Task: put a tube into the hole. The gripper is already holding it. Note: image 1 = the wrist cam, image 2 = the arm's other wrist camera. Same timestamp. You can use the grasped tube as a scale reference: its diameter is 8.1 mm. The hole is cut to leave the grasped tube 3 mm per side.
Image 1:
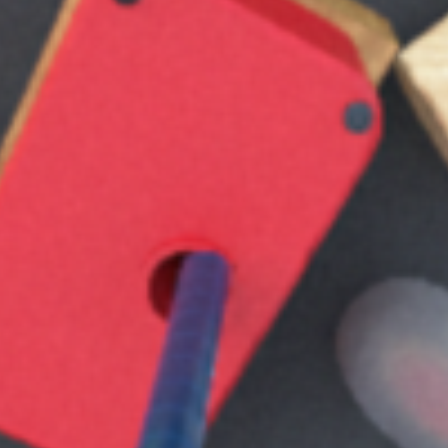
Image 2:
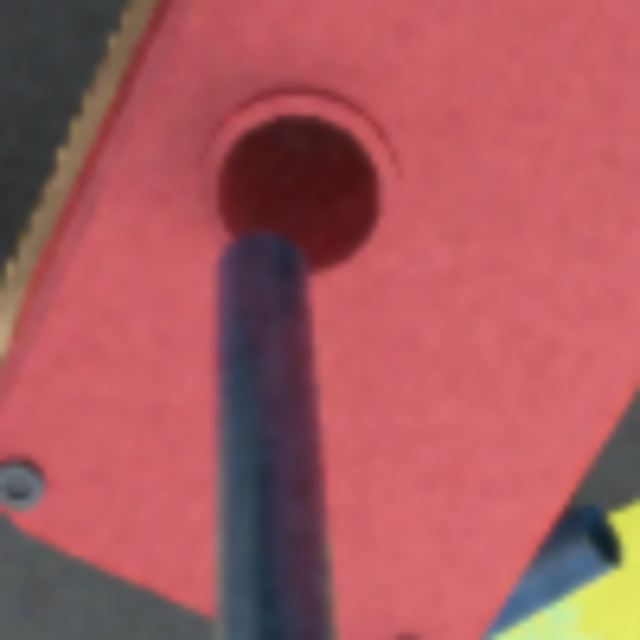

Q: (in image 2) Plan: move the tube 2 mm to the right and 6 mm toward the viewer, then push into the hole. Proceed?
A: Not yet. Tilt the tube's tail end 4.4° to the left, pivoting on its tip. Then make that move, and slide it straight in.
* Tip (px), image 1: (206, 273)
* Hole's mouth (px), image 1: (188, 290)
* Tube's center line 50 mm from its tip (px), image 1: (176, 413)
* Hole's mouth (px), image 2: (299, 195)
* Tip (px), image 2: (261, 278)
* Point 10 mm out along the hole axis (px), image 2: (293, 240)
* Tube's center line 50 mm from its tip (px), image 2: (273, 569)
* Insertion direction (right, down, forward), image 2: [0.02, -0.59, 0.81]
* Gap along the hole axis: 6 mm
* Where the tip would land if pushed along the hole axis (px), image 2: (265, 252)
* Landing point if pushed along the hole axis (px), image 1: (206, 261)

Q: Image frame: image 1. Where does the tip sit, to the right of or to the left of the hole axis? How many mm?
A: Right, 3 mm
